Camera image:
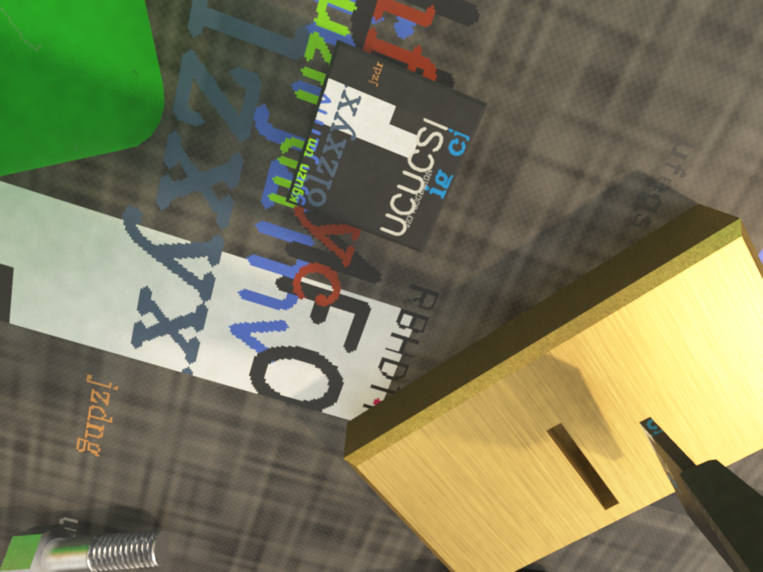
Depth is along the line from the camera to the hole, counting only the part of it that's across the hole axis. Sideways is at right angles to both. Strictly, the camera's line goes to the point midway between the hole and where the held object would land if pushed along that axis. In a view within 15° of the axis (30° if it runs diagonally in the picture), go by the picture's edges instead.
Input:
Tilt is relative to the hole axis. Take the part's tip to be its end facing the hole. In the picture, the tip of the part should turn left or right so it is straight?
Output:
right
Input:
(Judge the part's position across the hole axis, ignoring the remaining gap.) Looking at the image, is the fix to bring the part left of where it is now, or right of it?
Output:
The fix is to bring it left.
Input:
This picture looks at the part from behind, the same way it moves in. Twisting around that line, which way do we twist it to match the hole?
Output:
Counterclockwise.
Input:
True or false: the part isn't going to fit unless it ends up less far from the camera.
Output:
False
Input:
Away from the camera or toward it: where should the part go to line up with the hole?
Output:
Away from it
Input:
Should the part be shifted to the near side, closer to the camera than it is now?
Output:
No
